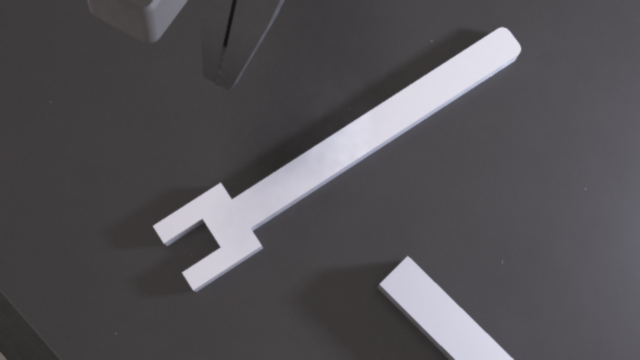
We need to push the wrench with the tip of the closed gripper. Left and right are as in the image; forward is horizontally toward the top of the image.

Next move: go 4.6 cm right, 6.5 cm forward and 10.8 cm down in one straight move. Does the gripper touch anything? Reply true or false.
false
